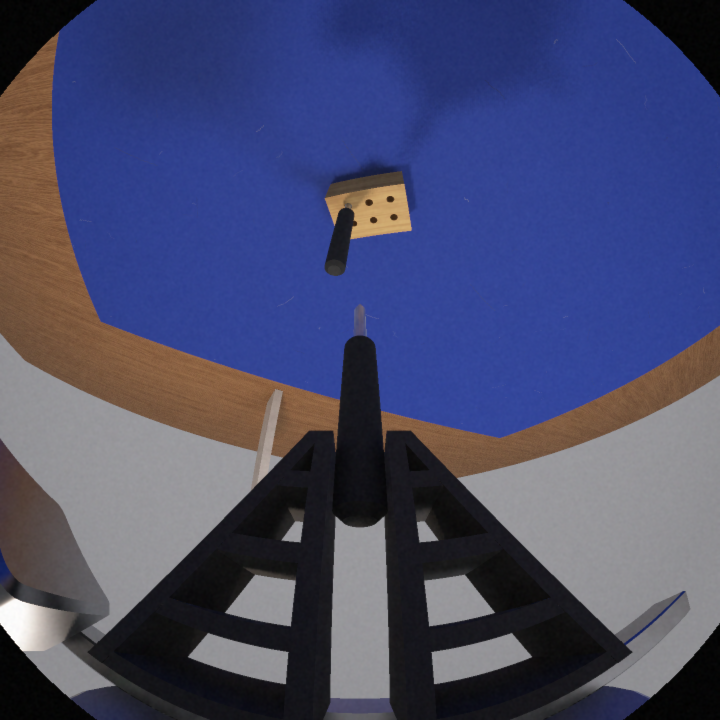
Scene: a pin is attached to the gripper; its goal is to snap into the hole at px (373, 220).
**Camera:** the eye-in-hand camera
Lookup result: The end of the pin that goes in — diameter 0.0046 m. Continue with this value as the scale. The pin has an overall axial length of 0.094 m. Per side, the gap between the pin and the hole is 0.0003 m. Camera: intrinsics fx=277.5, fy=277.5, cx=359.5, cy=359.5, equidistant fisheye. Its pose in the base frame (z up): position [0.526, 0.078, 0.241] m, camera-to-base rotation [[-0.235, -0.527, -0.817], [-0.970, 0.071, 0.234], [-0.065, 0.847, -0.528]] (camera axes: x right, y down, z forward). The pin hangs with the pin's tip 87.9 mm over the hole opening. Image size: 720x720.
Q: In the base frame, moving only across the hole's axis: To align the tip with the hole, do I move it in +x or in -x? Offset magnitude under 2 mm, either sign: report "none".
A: -x
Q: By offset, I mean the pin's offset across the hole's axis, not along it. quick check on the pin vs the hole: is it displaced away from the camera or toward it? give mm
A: toward the camera, 6.5 mm
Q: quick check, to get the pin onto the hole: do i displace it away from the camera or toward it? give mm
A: away from the camera, 6.5 mm
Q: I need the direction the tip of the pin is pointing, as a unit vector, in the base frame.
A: [-0.36, 0.15, -0.92]
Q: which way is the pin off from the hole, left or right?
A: left
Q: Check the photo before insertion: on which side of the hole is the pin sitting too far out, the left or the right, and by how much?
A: The left, 3.8 mm
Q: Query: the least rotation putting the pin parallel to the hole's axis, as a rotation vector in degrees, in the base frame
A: [-9, -21, 0]
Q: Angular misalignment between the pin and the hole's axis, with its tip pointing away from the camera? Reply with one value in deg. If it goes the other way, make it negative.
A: 23
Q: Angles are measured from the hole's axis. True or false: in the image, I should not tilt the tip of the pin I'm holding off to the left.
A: True
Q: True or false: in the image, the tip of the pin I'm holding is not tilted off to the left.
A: False
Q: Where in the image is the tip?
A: (360, 304)
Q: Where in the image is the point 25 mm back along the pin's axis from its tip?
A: (360, 332)
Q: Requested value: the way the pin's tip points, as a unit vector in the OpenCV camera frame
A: [0.00, -0.58, 0.81]
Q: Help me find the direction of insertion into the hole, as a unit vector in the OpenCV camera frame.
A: [0.07, -0.85, 0.53]
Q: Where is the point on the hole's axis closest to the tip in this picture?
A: (367, 314)
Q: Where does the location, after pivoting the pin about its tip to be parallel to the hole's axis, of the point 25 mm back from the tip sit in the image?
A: (355, 350)
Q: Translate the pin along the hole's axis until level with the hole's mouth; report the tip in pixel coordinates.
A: (368, 211)
